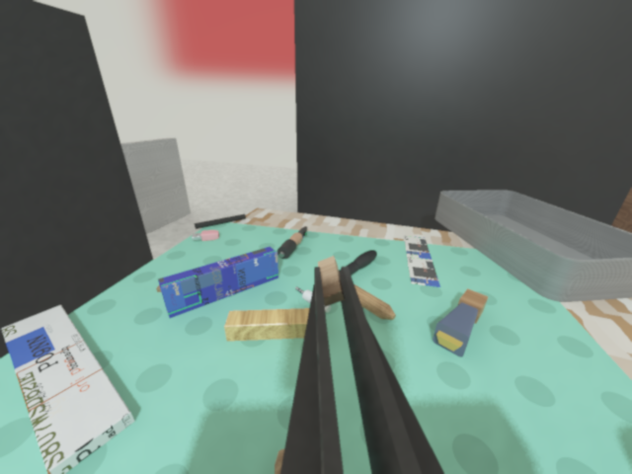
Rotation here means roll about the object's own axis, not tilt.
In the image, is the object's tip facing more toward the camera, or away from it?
away
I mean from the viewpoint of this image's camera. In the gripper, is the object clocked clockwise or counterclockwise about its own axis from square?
counterclockwise
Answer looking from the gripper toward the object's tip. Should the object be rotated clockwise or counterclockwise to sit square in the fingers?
clockwise
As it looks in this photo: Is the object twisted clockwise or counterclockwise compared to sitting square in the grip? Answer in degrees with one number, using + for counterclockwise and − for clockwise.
24
